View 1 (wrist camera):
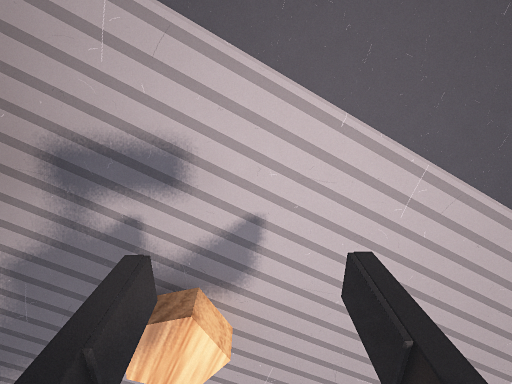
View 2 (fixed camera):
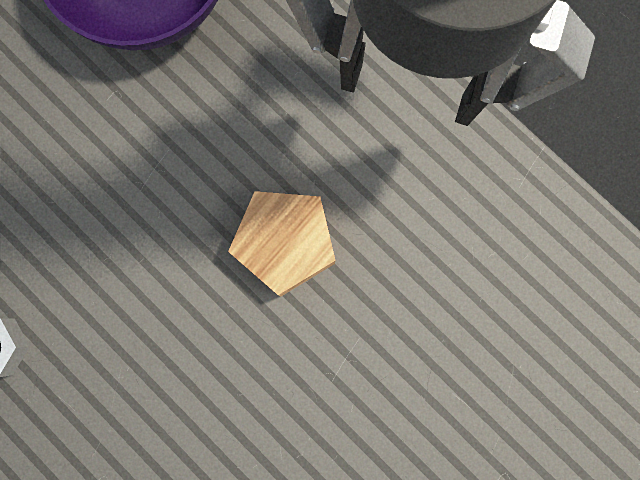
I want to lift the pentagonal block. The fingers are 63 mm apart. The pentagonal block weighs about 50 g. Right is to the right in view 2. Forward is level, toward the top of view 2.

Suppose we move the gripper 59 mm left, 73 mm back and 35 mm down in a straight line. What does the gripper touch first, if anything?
Nothing
